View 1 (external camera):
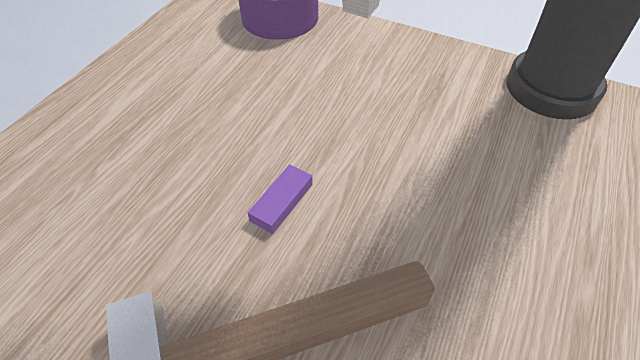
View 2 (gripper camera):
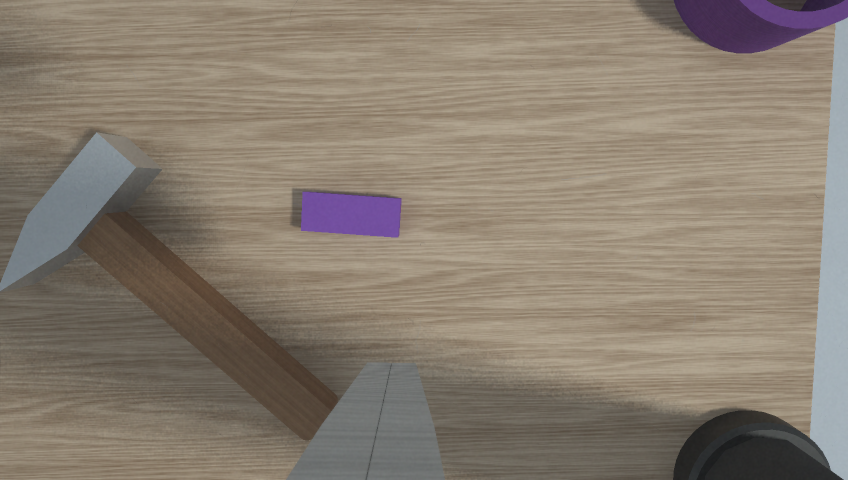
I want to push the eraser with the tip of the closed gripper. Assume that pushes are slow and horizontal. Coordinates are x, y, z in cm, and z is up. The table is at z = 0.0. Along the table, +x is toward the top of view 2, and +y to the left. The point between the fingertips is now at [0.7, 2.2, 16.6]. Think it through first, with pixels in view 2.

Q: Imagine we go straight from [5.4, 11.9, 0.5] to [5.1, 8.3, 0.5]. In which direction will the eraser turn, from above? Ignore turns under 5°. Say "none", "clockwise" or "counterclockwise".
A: Center of mass: [352, 214]
Path: [250, 206] to [309, 210]
The line of the push goes through the center of mass.
That leaves almost no lever to turn it.
Answer: none
